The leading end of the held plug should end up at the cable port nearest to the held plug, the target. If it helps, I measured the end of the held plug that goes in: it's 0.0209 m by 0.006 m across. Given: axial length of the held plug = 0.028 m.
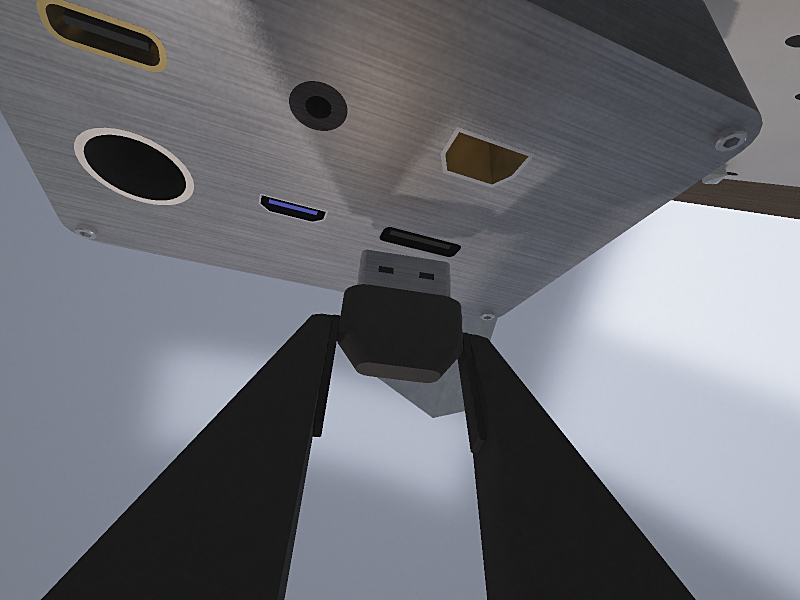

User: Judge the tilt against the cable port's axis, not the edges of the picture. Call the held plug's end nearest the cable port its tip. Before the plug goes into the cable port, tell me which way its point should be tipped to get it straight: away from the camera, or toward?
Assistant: Toward
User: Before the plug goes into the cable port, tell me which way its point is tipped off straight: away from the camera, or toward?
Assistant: Away
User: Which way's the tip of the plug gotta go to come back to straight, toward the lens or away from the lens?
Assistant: Toward
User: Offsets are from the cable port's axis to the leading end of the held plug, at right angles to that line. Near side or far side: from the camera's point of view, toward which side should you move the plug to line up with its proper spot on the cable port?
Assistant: Far side
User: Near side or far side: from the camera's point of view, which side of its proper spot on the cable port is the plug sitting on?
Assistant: Near side
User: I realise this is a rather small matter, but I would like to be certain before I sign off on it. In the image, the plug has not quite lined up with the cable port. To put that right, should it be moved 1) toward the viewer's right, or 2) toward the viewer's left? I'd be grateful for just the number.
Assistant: 1
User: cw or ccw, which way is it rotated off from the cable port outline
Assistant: ccw
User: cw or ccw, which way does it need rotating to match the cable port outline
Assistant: cw
